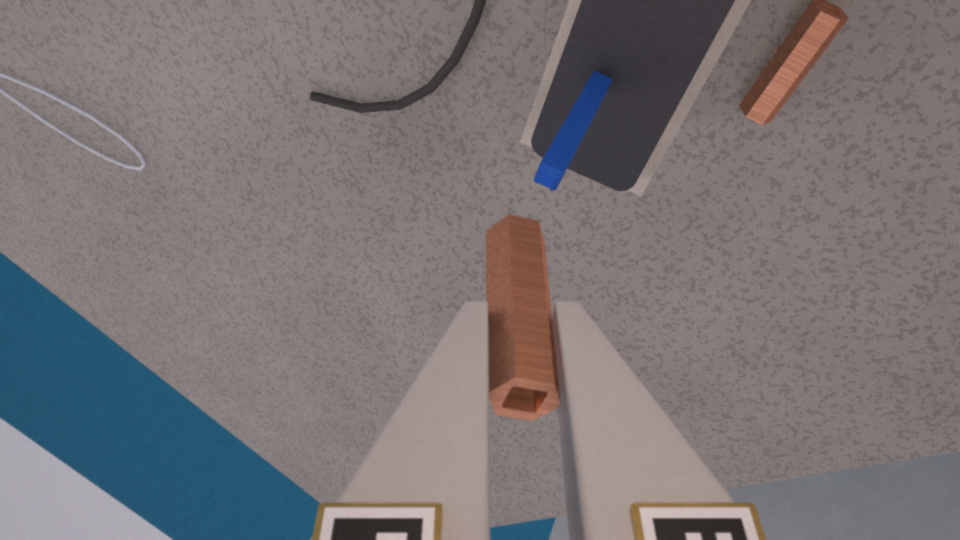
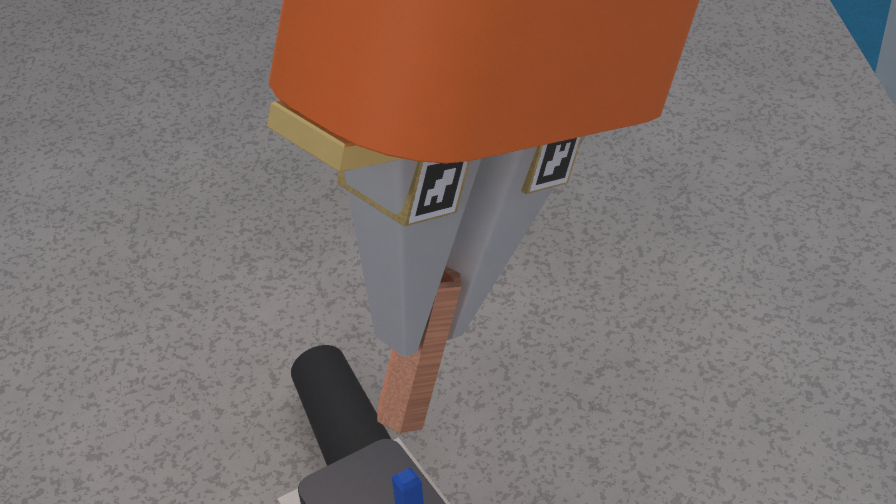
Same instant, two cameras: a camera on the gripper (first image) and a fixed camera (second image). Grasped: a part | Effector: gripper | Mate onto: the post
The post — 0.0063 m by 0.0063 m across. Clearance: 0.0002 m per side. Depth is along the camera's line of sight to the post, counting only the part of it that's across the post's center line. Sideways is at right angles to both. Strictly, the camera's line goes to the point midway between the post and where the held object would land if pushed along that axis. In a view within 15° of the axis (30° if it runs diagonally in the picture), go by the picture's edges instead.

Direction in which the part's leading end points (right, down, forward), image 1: [0.00, -0.71, 0.71]
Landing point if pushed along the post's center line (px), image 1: (546, 179)
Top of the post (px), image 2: (406, 476)
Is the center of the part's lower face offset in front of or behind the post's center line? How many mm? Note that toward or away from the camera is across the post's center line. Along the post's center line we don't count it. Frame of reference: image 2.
0.0 mm
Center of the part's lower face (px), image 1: (515, 236)
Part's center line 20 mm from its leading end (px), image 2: (416, 355)
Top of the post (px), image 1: (546, 179)
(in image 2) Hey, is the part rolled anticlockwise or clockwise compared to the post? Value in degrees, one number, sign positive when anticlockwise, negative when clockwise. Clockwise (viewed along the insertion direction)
-2
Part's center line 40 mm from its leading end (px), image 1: (523, 381)
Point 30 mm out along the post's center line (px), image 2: (398, 403)
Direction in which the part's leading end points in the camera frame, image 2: [-0.23, 0.87, 0.44]
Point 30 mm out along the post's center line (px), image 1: (506, 252)
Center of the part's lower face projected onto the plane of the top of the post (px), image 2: (406, 476)
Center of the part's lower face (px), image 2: (399, 418)
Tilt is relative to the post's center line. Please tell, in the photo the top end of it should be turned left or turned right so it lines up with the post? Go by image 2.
left
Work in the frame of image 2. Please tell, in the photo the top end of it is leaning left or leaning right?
right
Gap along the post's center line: 24.1 mm
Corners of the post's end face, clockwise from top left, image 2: (393, 474), (409, 466), (419, 478), (402, 486)
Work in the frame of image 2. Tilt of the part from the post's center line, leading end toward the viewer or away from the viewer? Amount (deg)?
Toward, 12°
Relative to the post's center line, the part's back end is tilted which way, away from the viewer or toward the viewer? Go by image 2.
Away
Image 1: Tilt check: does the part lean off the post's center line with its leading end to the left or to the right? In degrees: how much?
Left, 20°
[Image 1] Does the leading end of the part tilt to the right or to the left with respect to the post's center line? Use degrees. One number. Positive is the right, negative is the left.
-20
